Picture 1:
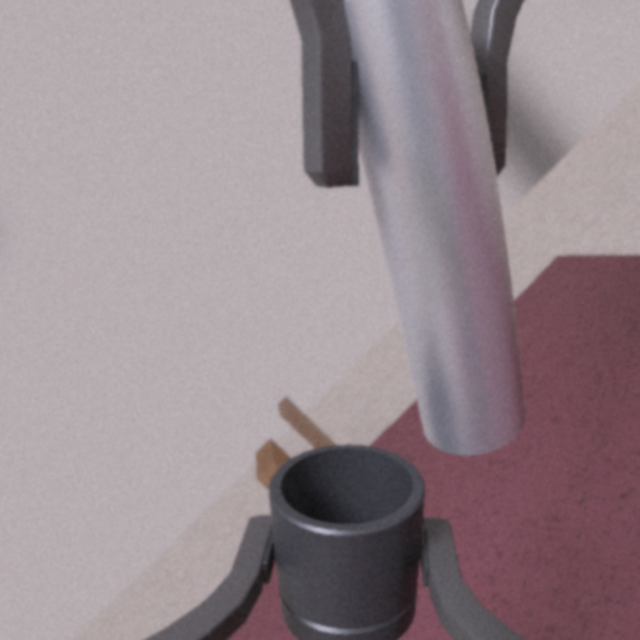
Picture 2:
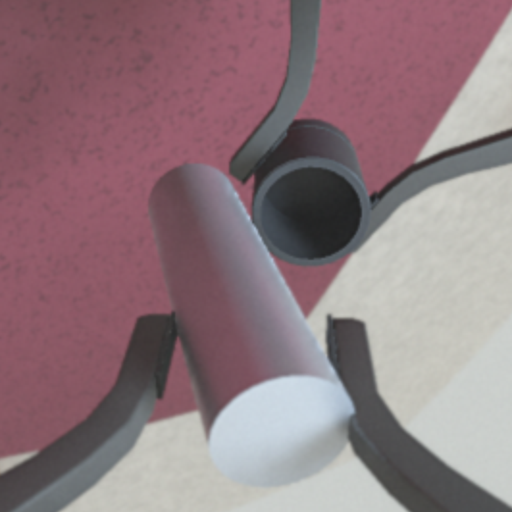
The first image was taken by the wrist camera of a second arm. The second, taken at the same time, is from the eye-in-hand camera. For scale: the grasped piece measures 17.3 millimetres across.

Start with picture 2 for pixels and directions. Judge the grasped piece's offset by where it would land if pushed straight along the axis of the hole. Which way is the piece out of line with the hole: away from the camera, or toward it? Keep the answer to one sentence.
It is out of line toward the camera.
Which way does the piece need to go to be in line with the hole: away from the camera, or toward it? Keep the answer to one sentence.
It needs to go away from the camera.
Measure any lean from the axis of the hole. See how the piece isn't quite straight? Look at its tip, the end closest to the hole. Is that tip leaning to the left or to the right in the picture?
Left
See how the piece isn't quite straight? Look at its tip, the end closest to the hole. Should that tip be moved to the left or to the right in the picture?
Right
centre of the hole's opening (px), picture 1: (346, 483)
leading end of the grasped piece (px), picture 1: (474, 420)
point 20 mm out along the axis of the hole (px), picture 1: (344, 363)
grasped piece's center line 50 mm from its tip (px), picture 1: (419, 116)
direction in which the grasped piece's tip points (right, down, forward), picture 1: [0.24, 0.84, 0.49]
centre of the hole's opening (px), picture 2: (311, 214)
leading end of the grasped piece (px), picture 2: (192, 205)
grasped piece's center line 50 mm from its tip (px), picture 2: (250, 354)
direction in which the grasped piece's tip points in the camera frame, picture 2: [-0.25, -0.29, 0.92]
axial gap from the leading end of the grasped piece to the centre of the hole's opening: 5 mm
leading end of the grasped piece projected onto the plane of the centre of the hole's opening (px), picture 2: (195, 194)
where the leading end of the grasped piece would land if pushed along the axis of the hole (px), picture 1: (471, 447)
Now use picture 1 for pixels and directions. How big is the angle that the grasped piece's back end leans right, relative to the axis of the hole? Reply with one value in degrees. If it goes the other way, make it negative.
-12
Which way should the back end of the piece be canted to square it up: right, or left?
It should be canted right.
